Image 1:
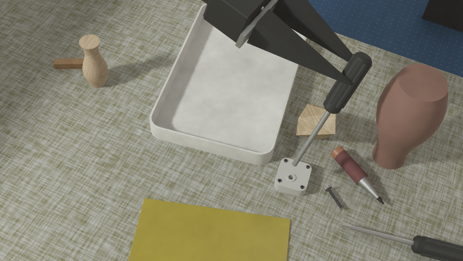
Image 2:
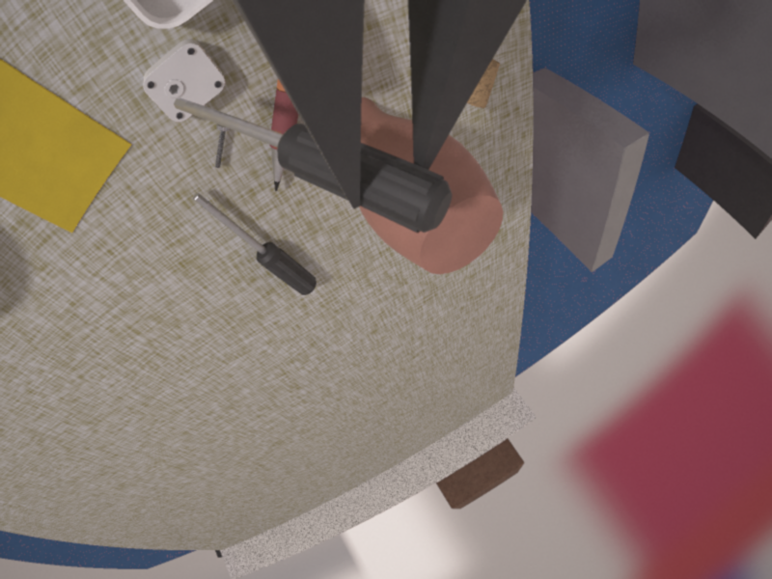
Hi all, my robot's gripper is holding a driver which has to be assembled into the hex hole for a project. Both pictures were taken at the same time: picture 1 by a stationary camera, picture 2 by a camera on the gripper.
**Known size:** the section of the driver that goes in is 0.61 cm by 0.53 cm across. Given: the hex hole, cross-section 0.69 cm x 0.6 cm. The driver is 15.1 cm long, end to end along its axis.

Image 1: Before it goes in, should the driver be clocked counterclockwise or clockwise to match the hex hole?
counterclockwise
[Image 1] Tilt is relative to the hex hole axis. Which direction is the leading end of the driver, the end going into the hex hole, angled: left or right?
left
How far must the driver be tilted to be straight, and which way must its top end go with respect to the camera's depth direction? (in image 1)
27 degrees, top end toward the camera
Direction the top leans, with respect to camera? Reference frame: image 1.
Away from the camera.
